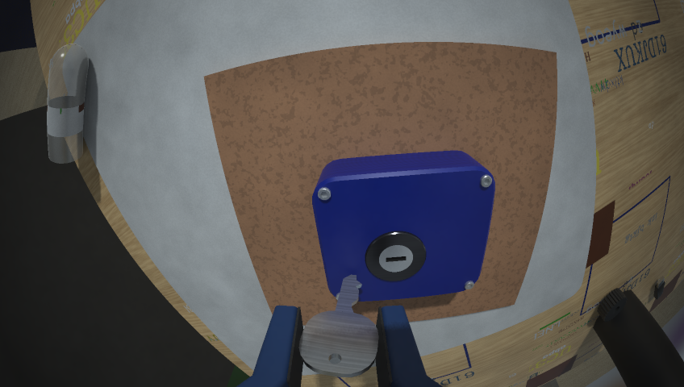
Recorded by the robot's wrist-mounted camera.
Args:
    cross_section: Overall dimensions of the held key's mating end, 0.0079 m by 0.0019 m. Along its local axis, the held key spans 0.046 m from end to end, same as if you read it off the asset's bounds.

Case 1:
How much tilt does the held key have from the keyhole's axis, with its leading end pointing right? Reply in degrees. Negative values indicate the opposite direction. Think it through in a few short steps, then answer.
Leading end at (353, 276)
30 mm back along its center line: (341, 333)
If it were straight, that would be at (350, 333)
The difference has a component of 9.4 px left
At about 2.96 px/mm, that's 9.4 / 2.96 = 3.2 mm
Its back end leans asin(3.2 / 30) = 6° that way, so its leading end points right
Final answer: 6
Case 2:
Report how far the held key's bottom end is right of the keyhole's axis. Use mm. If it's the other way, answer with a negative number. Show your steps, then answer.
Leading end at (353, 276), keyhole at (396, 259)
Gap along the axis ≈ 0.3 mm
Pushed straight in, it lands at (353, 276)
Its miss has a component of 43.3 px left
Scale that way ≈ 2.44 px/mm
Offset = 43.3 / 2.44 = 17.7 mm
Final answer: -17.7
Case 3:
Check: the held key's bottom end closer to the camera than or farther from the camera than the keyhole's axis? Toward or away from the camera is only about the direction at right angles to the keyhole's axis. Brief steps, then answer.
Leading end at (353, 276), keyhole at (396, 259)
Gap along the axis ≈ 0.3 mm
Pushed straight in, it lands at (353, 276)
Its miss has a component of 14.4 px farther from the camera
Scale that way ≈ 1.84 px/mm
Offset = 14.4 / 1.84 = 7.8 mm
Final answer: Farther
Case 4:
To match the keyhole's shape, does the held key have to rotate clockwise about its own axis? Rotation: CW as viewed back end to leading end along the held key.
No
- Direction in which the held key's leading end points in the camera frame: [0.18, -0.41, 0.89]
